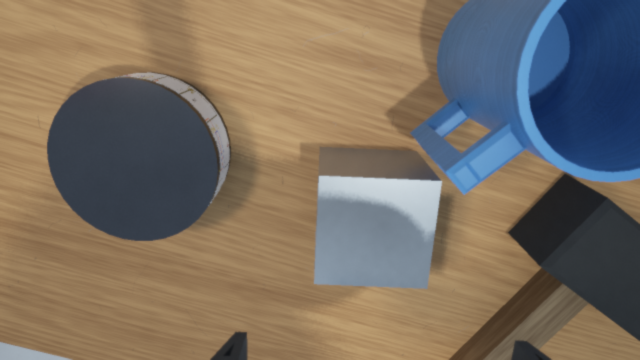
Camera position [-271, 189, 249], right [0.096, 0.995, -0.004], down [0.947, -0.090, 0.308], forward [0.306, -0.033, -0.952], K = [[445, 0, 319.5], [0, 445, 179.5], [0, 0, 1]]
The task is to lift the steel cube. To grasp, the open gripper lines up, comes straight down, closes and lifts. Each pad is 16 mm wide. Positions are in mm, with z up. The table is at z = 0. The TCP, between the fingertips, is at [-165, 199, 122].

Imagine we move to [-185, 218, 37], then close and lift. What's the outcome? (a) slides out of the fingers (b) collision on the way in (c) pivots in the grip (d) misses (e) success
e

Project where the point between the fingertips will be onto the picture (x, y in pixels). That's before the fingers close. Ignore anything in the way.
[395, 206]

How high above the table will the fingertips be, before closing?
37 mm

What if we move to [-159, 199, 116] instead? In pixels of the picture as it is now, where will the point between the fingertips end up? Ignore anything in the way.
[378, 356]

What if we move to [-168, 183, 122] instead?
[332, 350]

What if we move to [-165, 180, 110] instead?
[324, 337]

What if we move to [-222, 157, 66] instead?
[257, 164]

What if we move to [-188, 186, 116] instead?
[336, 290]

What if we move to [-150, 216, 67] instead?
[403, 298]

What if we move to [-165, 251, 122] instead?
[533, 343]

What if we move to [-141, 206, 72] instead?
[384, 323]
